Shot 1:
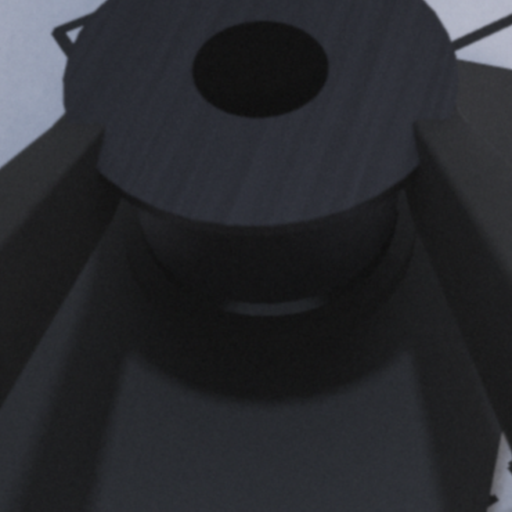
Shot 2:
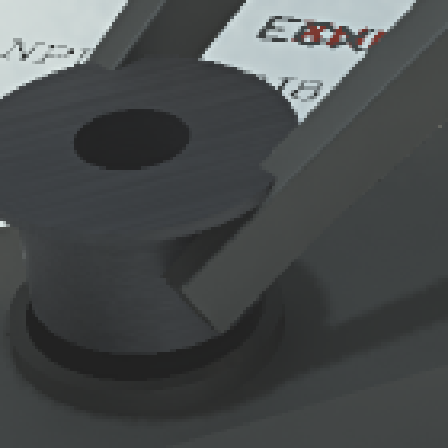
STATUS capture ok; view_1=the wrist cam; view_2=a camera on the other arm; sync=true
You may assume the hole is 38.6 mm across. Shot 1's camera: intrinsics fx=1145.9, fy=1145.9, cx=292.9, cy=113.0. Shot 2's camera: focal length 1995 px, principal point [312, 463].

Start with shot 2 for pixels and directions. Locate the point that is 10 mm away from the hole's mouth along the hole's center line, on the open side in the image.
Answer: [138, 255]
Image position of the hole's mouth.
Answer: [145, 307]
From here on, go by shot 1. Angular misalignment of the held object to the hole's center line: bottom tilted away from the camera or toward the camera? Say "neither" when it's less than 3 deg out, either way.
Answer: neither
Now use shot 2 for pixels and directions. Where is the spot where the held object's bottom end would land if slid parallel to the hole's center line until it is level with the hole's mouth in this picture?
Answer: [151, 304]
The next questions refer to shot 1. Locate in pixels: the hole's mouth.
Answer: [269, 206]
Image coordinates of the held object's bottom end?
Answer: [267, 194]
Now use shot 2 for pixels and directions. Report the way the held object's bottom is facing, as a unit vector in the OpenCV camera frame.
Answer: [0.04, 0.76, 0.64]
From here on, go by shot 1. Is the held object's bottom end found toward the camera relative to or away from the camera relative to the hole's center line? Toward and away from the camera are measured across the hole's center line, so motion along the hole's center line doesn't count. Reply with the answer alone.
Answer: Toward
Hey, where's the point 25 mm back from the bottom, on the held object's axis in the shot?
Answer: [260, 75]
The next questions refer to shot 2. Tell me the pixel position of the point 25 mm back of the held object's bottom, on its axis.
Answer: [132, 147]
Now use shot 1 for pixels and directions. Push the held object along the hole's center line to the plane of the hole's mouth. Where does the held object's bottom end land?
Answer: [269, 212]
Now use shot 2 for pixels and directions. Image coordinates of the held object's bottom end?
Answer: [148, 282]
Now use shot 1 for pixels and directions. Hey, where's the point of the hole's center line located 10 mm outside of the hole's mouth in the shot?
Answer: [266, 163]
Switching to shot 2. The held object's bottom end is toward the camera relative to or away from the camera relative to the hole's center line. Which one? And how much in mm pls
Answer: Away, 0.6 mm
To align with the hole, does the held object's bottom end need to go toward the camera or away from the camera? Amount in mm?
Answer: Toward, 0.6 mm
